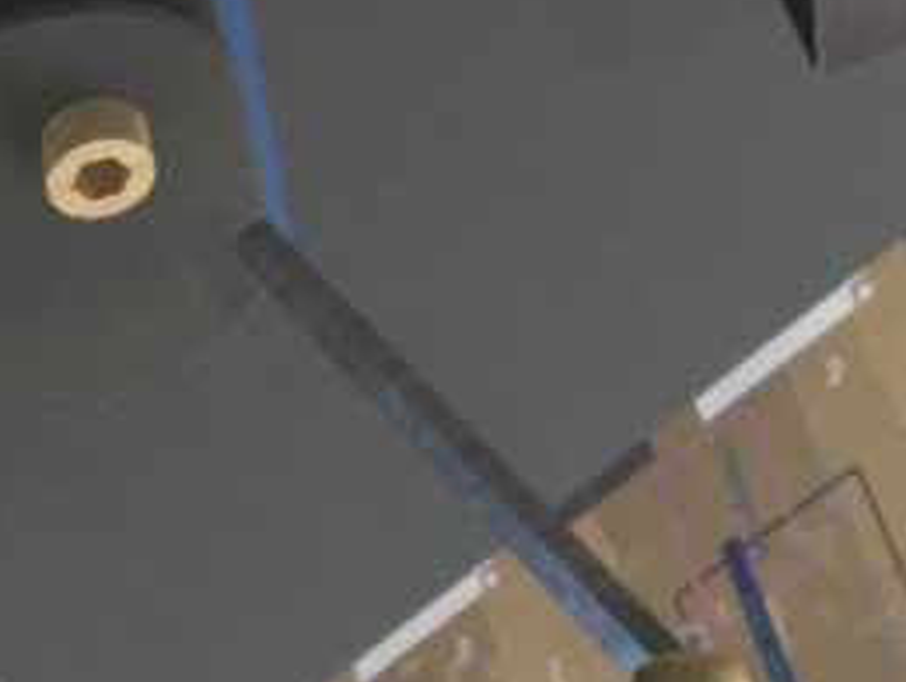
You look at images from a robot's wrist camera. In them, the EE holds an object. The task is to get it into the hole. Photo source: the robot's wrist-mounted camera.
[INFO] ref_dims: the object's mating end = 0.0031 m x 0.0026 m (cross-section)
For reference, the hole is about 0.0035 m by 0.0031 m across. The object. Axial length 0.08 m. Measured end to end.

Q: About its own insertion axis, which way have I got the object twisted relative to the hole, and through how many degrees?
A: Clockwise, through 8.7 degrees.

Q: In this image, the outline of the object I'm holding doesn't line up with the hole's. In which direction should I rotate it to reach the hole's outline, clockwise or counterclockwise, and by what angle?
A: Counterclockwise, 8.7°.

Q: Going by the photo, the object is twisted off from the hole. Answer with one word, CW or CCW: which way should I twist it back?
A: CCW

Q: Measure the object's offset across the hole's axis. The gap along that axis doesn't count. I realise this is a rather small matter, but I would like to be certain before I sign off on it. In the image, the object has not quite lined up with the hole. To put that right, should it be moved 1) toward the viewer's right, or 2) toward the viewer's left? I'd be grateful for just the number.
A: 2

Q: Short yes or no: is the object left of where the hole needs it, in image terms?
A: No

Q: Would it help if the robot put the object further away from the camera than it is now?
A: No

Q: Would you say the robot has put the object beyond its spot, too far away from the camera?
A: Yes

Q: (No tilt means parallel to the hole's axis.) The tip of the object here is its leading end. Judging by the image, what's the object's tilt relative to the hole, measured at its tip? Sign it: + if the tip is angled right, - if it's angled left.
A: -16.2°

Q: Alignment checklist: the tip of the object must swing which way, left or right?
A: right

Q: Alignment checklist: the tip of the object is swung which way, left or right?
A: left
